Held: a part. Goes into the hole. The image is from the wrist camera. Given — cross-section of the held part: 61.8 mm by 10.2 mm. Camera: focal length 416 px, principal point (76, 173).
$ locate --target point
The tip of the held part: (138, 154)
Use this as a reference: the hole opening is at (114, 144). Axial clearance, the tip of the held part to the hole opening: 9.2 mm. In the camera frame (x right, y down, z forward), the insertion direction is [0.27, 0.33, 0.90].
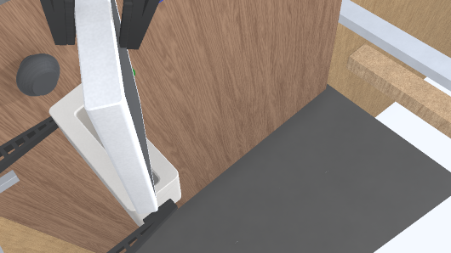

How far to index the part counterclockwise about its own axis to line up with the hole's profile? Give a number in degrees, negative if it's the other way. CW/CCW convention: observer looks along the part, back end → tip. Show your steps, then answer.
Across its tip, its midline runs from (129, 156) to (147, 152)
Matched to the hole, that would run from (131, 160) to (145, 148)
So it's rolled about 30° clockwise
So: 30
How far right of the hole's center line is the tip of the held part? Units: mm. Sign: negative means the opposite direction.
9.5
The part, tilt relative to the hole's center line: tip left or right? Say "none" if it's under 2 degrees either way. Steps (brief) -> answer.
Tip at (138, 154)
50 mm back along its center line: (122, 105)
If it were straight, that would be at (121, 106)
The difference has a component of 1.5 px right
At about 2.57 px/mm, that's 1.5 / 2.57 = 0.6 mm
Its back end leans asin(0.6 / 50) = 1° that way, so its tip points left
So: none
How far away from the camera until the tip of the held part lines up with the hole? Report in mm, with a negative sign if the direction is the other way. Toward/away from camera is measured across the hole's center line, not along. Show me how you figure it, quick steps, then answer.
Tip at (138, 154), hole at (114, 144)
Gap along the axis ≈ 9.2 mm
Pushed straight in, it lands at (140, 160)
Its miss has a component of 25.4 px toward the camera
Scale that way ≈ 1.71 px/mm
Offset = 25.4 / 1.71 = 14.9 mm
So: 14.9
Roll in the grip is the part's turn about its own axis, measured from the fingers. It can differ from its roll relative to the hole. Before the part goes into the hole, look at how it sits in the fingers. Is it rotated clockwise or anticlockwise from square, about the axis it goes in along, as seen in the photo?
It's rotated anticlockwise from square.
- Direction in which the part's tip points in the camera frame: [0.26, 0.34, 0.90]
